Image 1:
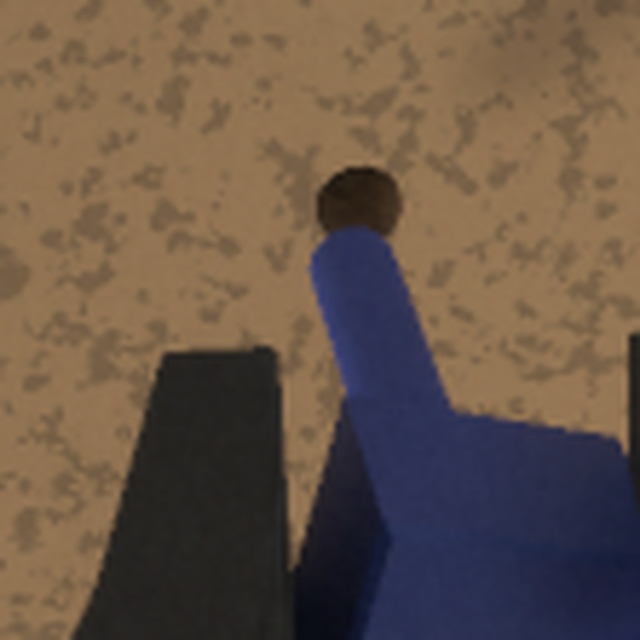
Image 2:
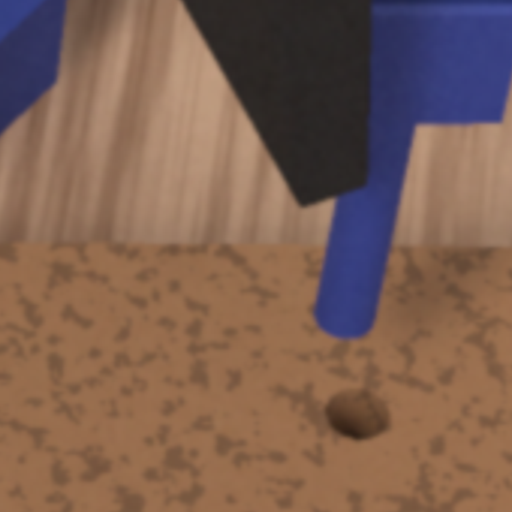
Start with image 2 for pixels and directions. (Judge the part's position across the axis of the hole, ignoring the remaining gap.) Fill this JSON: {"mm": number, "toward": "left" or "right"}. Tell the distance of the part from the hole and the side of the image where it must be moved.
{"mm": 2.5, "toward": "right"}
